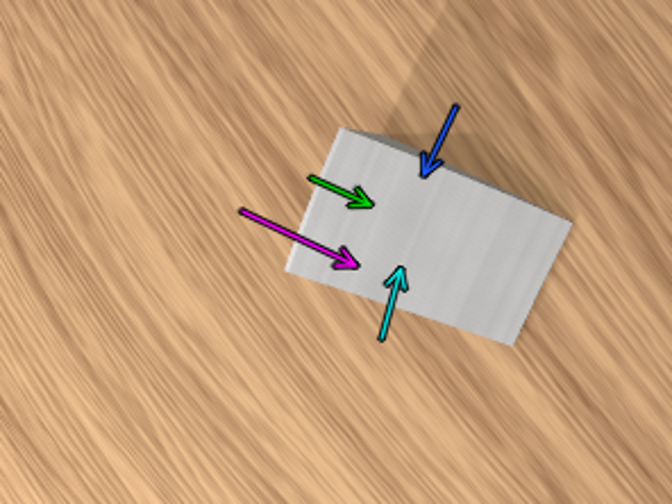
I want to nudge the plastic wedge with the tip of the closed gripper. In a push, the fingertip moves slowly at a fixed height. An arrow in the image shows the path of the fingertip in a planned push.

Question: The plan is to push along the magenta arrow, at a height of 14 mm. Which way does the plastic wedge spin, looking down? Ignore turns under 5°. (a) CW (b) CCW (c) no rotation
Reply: b
